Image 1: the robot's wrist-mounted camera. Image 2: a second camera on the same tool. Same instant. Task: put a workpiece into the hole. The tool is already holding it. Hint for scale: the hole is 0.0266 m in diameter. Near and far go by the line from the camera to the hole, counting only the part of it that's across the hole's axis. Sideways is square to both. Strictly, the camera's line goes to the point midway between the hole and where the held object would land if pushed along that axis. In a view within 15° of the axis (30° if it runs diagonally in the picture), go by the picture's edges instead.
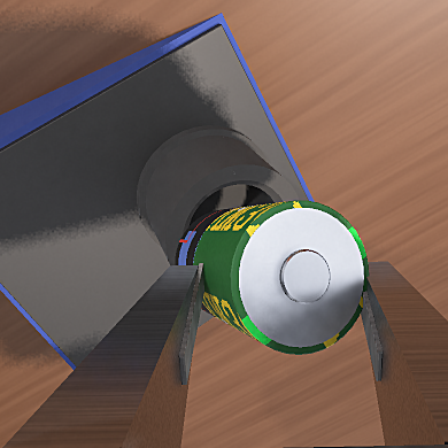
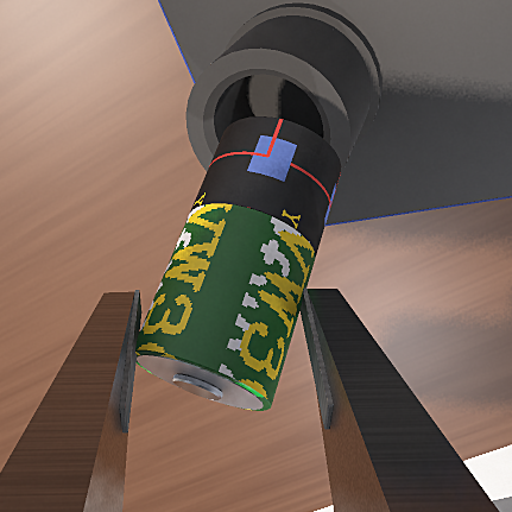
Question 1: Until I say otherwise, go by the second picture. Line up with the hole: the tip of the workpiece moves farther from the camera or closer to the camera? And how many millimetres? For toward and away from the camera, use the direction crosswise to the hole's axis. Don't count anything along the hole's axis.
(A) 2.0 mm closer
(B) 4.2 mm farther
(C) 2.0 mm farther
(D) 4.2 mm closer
B

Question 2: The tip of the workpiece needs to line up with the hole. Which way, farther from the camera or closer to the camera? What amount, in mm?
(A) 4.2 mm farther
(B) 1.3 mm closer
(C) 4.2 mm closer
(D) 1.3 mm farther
A

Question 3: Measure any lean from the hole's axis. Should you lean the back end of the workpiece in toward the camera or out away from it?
toward
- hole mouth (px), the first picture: (237, 232)
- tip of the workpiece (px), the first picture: (225, 261)
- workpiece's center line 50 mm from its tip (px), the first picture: (303, 276)
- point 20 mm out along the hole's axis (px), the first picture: (264, 268)
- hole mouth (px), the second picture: (264, 133)
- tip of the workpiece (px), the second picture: (280, 156)
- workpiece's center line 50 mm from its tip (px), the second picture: (198, 383)
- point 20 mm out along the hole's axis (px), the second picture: (234, 174)
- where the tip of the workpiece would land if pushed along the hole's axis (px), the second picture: (294, 134)
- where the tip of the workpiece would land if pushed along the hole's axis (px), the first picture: (212, 241)
